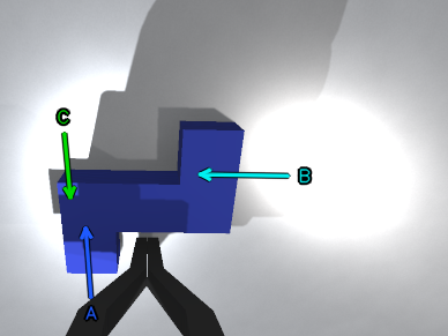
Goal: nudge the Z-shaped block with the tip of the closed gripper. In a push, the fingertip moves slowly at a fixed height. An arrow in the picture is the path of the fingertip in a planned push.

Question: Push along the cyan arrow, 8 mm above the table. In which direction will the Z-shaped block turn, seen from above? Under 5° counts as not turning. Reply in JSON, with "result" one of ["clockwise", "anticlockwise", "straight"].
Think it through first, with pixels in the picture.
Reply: The push goes from (287, 175) to (200, 174).
In the picture, it goes mostly left.
The center of mass is at (147, 200).
The push's line passes above the center of mass.
Pushing left, above the center of mass, turns it counterclockwise.
Answer: {"result": "anticlockwise"}
